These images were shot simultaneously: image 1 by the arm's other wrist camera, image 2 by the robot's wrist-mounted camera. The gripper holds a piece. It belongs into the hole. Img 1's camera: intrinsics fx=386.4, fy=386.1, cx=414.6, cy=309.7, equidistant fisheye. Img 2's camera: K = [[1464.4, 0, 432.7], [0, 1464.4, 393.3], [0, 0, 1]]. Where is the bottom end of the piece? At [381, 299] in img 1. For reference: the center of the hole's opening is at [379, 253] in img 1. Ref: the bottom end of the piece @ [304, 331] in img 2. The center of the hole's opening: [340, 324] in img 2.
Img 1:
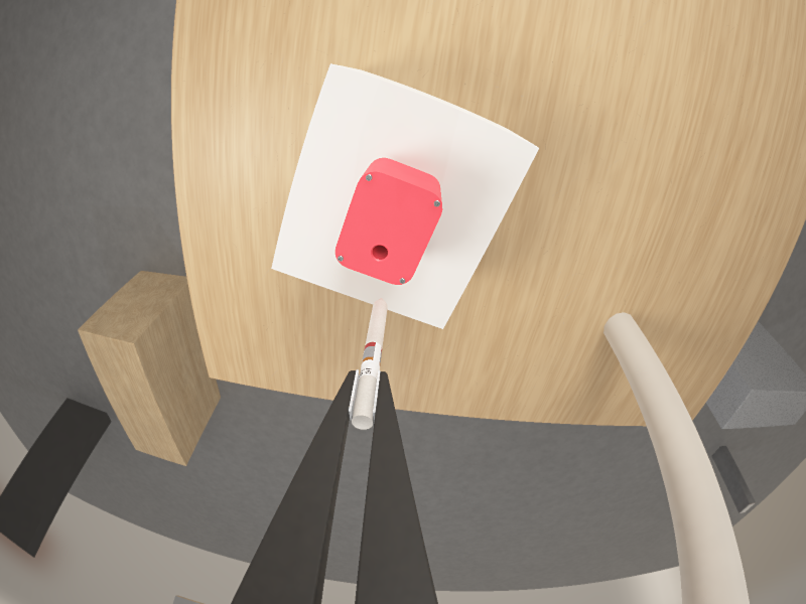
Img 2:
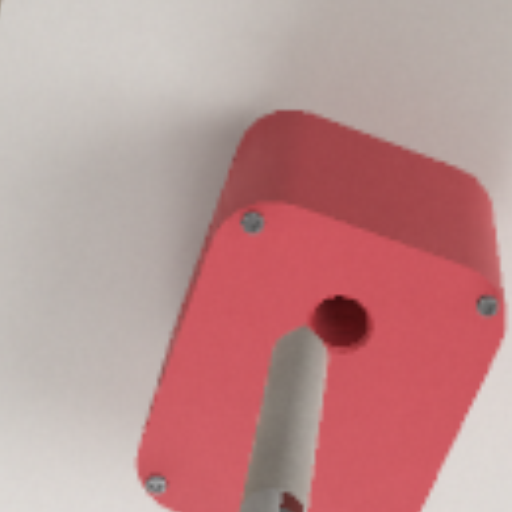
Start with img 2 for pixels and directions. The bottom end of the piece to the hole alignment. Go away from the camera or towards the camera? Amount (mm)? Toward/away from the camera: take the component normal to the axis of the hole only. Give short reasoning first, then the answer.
Img 2: leading end at [304, 331], hole at [340, 324]
Img 1: leading end at [381, 299], hole at [379, 253]
Let g be the gap along the axis, d the offset away from img 2's camera, and s the offset to the right in img 2
s ≈ -5.8 mm
In img 2 it looks 1.6 mm out along the axis: 0.47 g + 0.88 d + 0.02 s = 1.6
In img 1 it looks 26.5 mm out along the axis: 0.43 g - 0.89 d + 0.14 s = 26.5
Solving: g = 32.1 mm, d = -15.2 mm
Final answer: away, 15.2 mm

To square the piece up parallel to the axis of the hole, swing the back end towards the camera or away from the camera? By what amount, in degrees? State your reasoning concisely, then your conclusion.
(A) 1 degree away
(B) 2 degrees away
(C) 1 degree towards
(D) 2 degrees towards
Leading end at [304, 331]
30 mm back along its center line: [286, 438]
If it were straight, that would be at [291, 433]
The difference has a component of 4.9 px away from the camera
At about 6.15 px/mm, that's 4.9 / 6.15 = 0.8 mm
Its back end leans asin(0.8 / 30) = 2° that way, so its leading end points towards the camera
Final answer: D

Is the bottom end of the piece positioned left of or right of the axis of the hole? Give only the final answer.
left

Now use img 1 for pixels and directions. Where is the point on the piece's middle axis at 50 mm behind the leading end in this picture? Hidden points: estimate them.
[372, 351]

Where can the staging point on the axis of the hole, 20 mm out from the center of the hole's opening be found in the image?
[376, 266]

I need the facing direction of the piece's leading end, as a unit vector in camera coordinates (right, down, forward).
[0.01, -0.53, 0.85]

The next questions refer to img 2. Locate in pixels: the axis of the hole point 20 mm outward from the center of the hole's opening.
[335, 379]

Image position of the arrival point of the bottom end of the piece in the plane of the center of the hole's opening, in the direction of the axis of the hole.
[315, 244]

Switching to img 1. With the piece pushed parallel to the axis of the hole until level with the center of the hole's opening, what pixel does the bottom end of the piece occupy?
[386, 274]

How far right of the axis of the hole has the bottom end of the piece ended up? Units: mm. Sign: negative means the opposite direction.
7.6

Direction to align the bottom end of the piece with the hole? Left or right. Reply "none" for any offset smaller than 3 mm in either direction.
left

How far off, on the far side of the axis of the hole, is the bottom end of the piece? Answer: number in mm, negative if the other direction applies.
14.2

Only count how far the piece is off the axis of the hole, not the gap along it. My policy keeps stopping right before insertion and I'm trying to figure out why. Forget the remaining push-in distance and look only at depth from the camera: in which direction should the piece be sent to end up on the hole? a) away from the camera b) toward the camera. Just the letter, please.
b
